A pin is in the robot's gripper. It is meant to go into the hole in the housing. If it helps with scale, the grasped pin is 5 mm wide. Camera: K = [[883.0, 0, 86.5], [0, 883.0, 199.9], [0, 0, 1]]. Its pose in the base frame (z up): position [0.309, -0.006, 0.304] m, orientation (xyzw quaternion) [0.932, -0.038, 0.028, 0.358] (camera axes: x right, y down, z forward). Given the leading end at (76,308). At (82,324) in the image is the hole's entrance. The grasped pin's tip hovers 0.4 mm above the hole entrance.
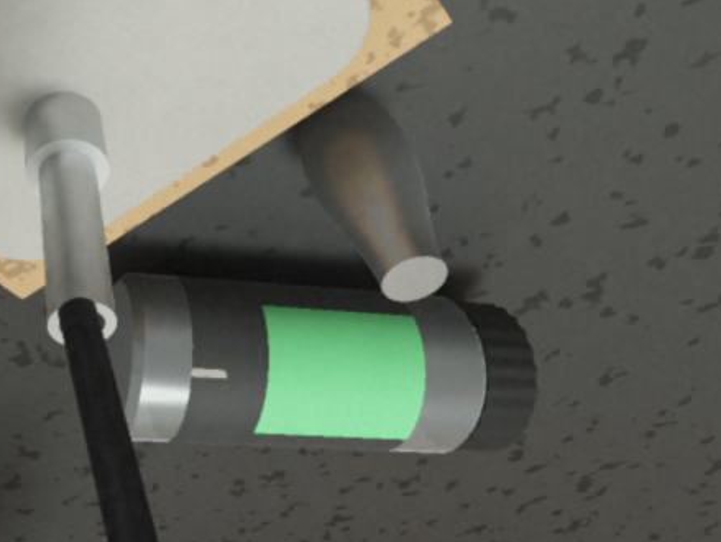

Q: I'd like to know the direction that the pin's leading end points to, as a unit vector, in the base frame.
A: [-0.11, -0.01, -0.99]

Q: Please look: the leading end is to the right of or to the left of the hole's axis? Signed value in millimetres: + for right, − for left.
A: -0.5

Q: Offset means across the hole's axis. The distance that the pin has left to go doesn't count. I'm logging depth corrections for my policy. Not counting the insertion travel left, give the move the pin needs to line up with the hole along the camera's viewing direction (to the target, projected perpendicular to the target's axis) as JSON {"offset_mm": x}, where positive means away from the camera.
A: {"offset_mm": 3.6}

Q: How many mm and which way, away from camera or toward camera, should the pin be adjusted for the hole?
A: 3.6 mm away from the camera.

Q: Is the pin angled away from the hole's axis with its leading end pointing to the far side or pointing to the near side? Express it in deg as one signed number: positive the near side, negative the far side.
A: -0.4

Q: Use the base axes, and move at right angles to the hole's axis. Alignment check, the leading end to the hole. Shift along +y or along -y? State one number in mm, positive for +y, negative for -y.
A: -3.6

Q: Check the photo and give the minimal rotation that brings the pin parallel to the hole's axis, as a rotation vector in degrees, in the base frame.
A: [0, -6, 0]

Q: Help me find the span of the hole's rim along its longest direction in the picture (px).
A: 47 px

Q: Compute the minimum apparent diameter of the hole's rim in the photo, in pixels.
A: 31 px

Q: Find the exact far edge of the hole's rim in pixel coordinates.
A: (83,339)

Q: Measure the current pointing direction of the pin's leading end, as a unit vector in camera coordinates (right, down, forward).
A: [-0.19, -0.65, 0.74]

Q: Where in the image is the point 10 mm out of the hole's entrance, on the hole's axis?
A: (88,388)

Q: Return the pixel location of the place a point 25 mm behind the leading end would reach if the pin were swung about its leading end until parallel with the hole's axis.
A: (93,489)

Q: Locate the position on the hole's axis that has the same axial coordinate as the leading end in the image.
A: (82,326)

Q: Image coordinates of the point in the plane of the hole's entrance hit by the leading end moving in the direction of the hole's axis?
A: (76,306)
